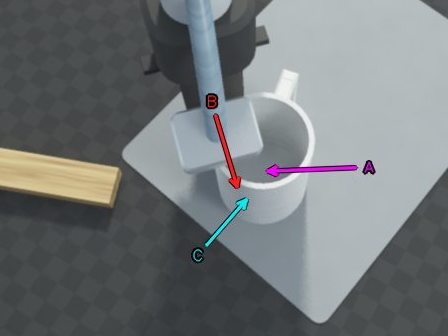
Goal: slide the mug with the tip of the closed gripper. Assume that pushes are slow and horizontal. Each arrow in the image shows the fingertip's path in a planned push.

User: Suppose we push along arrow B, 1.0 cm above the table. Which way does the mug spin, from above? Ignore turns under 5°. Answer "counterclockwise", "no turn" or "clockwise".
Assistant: counterclockwise
